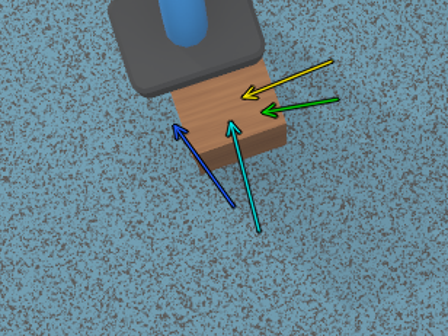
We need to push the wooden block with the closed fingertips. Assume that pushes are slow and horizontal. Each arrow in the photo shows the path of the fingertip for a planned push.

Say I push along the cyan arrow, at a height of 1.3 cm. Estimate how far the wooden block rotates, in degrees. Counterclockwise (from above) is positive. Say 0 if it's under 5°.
0
